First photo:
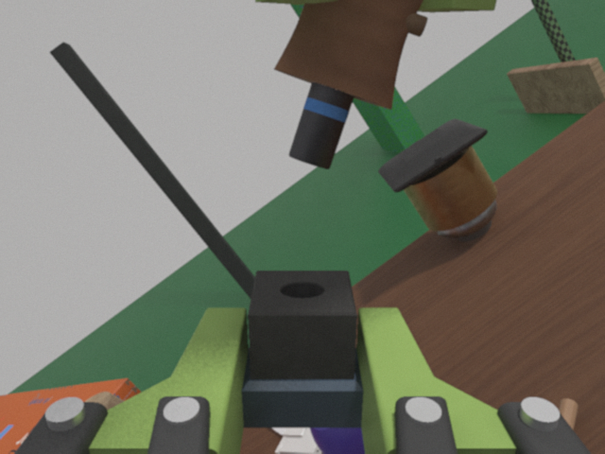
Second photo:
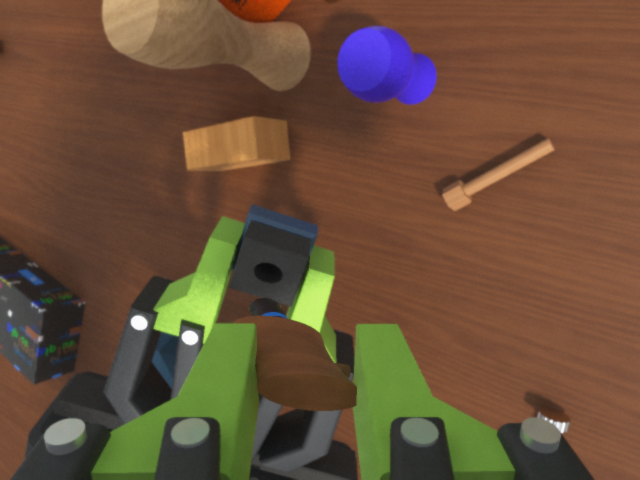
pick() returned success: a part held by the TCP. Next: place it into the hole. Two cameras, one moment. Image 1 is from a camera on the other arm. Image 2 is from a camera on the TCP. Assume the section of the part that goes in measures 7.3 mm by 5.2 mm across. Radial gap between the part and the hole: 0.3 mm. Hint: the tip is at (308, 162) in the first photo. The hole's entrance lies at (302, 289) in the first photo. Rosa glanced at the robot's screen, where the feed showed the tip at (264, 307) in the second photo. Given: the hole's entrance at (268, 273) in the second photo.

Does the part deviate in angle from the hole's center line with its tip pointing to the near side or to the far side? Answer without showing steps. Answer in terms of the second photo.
Far side

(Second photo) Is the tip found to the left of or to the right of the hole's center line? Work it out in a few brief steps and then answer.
Tip at (264, 307), hole at (268, 273)
Gap along the axis ≈ 22.7 mm
Pushed straight in, it lands at (274, 267)
Its miss has a component of 4.5 px right
Scale that way ≈ 3.71 px/mm
Offset = 4.5 / 3.71 = 1.2 mm
Answer: Right

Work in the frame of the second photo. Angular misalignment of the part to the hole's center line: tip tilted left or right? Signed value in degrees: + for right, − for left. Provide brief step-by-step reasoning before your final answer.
Tip at (264, 307)
30 mm back along its center line: (304, 377)
If it were straight, that would be at (244, 390)
The difference has a component of 54.9 px right
At about 5.66 px/mm, that's 54.9 / 5.66 = 9.7 mm
Its back end leans asin(9.7 / 30) = 19° that way, so its tip points left
Answer: -19

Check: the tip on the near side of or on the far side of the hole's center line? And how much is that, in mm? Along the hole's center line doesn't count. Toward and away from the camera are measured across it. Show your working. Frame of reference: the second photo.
The second photo: tip at (264, 307), hole at (268, 273)
The first photo: tip at (308, 162), hole at (302, 289)
Let g be the gap along the axis, d the offset away from the second photo's camera, and s the offset to the right in the second photo
s ≈ 1.2 mm
In the second photo it looks 7.9 mm out along the axis: 0.43 g + 0.9 d - 0.01 s = 7.9
In the first photo it looks 21.0 mm out along the axis: 0.88 g - 0.48 d + 0.03 s = 21.0
Solving: g = 22.7 mm, d = -2.1 mm
Answer: 2.1 mm to the near side

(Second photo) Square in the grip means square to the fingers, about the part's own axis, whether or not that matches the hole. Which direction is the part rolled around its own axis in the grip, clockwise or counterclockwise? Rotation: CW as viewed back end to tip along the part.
Clockwise

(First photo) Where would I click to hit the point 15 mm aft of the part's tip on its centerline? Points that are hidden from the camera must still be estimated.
(338, 73)

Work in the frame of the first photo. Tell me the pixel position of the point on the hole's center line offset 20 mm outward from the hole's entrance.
(302, 182)

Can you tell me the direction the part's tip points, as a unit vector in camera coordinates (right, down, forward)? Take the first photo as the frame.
[-0.31, 0.93, 0.20]

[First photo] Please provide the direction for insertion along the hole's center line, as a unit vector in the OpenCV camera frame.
[0.00, 0.93, 0.37]

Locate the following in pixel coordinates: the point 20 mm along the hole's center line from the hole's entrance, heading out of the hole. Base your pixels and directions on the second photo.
(258, 308)

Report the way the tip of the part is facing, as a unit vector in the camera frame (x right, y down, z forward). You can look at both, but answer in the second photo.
[-0.33, -0.30, 0.90]

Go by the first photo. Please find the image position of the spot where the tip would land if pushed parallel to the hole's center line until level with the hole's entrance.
(308, 283)
